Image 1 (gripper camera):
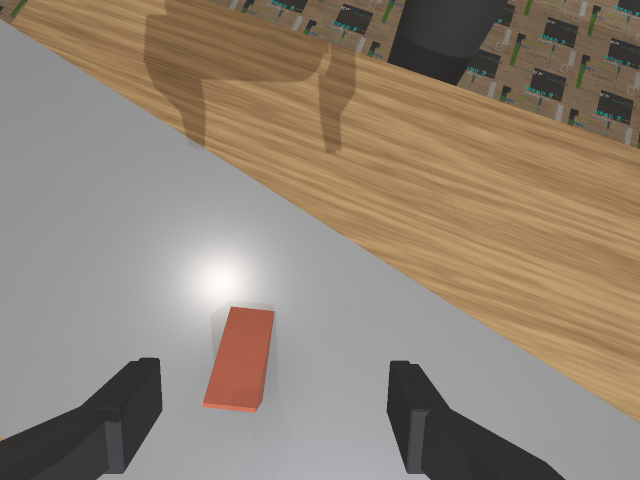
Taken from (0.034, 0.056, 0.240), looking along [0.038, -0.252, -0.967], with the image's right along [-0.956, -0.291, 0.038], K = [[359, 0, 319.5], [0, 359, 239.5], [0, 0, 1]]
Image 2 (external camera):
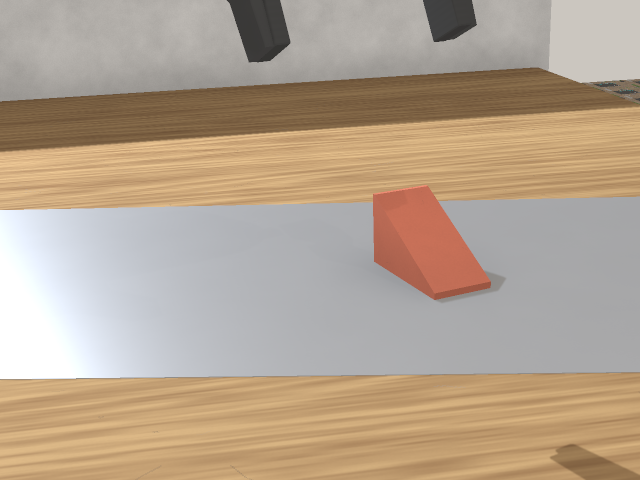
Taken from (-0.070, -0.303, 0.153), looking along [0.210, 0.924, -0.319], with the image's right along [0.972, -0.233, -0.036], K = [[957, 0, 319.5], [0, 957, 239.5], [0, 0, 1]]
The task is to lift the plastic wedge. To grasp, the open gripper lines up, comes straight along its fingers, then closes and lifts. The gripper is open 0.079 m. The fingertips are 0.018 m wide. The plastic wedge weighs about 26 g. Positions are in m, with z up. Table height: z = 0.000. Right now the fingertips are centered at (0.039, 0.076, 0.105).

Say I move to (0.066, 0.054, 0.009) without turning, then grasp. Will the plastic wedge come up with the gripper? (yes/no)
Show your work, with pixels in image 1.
Open fingertips: (194, 314) and (321, 316)
Their height above the table: 0.009 m
Way in: clear.
The fingers overlap it by 0.007 m from their tips.
Width at the pads: 0.029 m
Once gripped, the pads press on it about 15° from head-on.
Weight: about 26 g
Center of mass: (241, 366)
The pads can hold that.
Answer: yes

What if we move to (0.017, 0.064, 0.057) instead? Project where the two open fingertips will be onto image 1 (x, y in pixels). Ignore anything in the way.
(252, 359) and (415, 360)

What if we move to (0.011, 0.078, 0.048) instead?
(257, 390) and (415, 391)

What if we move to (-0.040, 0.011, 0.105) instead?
(422, 273) and (622, 277)
